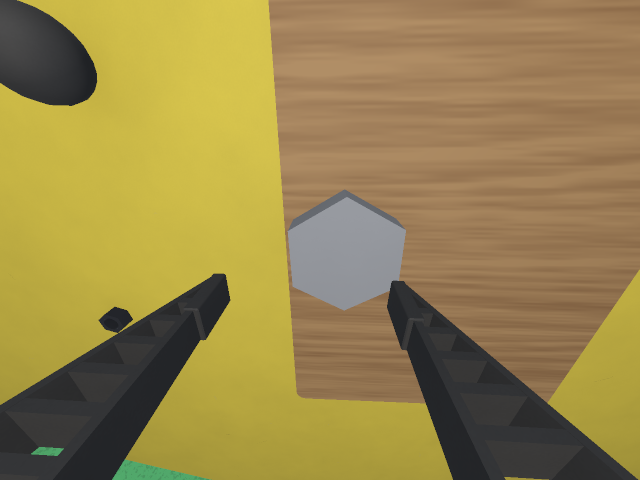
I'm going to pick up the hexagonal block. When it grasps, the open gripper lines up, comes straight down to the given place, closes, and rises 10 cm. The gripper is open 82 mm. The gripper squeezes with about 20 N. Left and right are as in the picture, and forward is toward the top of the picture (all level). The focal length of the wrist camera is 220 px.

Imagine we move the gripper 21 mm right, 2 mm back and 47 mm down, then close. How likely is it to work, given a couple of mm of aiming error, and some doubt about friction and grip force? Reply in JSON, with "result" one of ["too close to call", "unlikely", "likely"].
{"result": "likely"}

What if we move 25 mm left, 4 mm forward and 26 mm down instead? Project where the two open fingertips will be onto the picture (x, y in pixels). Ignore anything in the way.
[205, 255] and [337, 260]
